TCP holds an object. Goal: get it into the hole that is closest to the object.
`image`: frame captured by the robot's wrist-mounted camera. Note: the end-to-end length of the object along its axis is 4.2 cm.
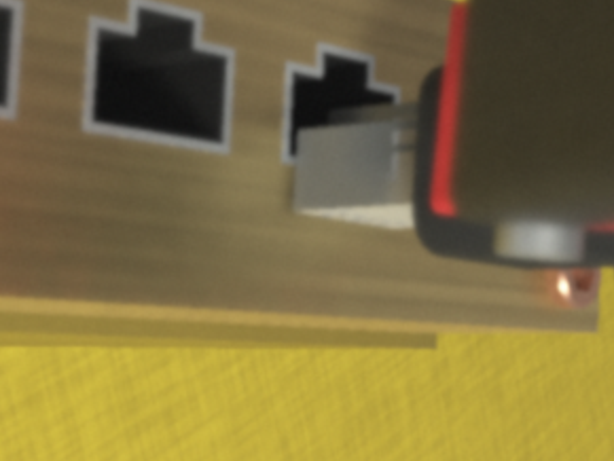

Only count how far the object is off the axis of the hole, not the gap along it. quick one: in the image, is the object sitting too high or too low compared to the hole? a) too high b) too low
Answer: b
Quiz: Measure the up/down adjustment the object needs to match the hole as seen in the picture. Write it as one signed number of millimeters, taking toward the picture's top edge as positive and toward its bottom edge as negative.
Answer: +5 mm
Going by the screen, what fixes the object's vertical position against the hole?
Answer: Bring it higher
